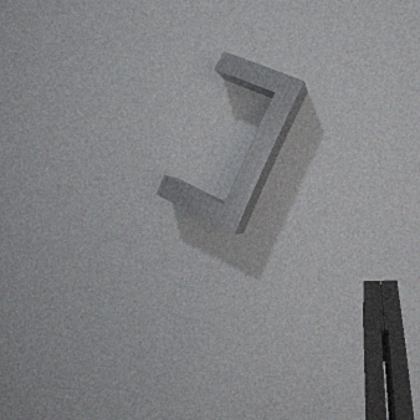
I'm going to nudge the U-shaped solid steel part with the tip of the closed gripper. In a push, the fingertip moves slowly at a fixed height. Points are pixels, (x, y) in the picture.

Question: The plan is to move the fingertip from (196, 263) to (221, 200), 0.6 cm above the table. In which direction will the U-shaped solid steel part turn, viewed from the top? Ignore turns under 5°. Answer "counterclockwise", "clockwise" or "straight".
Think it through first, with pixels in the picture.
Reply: In the picture, it goes mostly up.
The center of mass is at (243, 146).
The push's line passes through the center of mass.
Pushing up, through the center of mass, slides it with almost no turn.
Answer: straight
